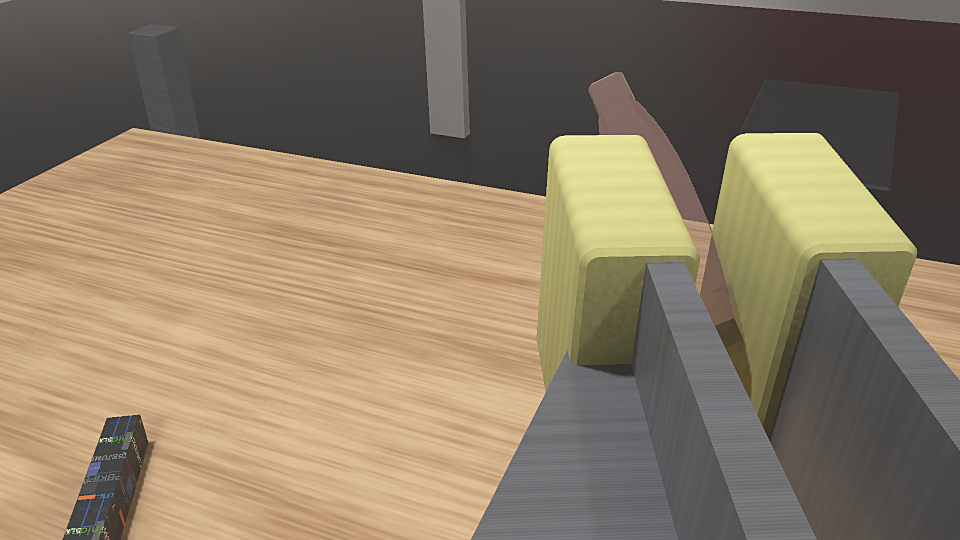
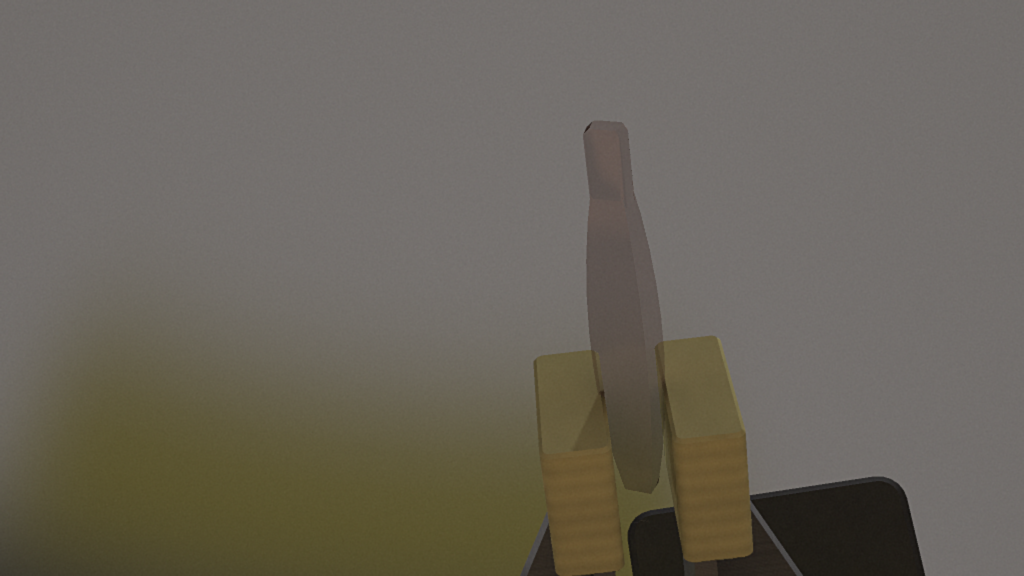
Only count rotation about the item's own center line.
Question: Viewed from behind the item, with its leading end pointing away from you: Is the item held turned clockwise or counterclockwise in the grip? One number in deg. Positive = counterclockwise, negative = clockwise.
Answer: 28
